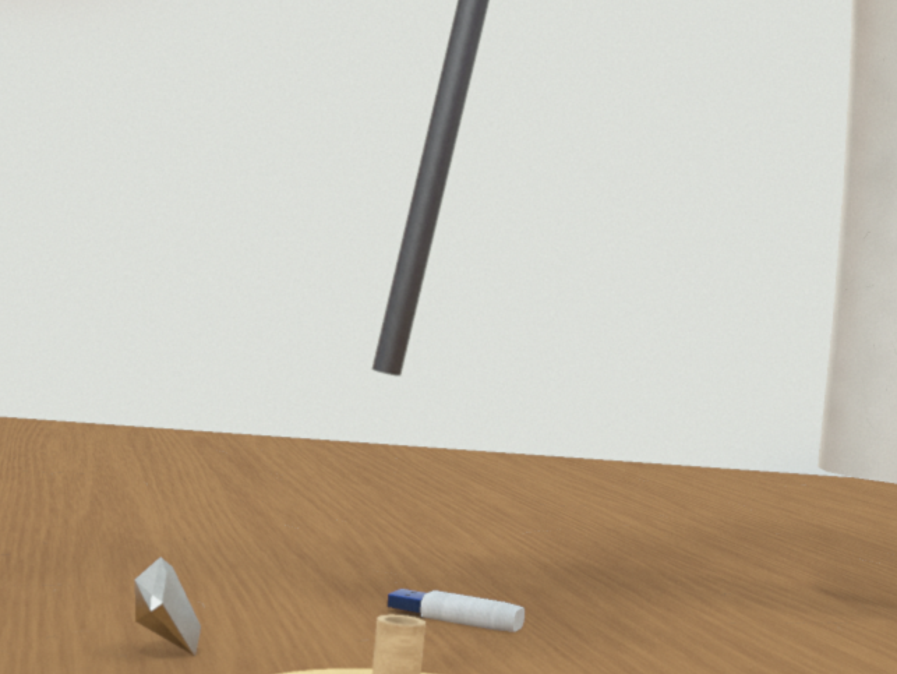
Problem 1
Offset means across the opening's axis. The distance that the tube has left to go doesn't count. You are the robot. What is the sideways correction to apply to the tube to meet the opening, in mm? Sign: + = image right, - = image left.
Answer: +9 mm

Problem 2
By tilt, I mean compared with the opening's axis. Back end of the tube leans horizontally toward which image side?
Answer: Right

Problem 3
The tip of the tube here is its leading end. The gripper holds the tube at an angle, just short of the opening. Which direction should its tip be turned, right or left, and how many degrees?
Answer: Right, 8 degrees

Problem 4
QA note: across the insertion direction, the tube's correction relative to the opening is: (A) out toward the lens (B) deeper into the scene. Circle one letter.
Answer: A

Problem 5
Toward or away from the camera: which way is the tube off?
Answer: Away from the camera

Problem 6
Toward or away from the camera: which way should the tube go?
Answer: Toward the camera

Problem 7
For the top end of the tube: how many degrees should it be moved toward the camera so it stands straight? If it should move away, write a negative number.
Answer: -4°

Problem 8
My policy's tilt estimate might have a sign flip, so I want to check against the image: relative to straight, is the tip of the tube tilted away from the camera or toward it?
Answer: The tip is tilted away from the camera.
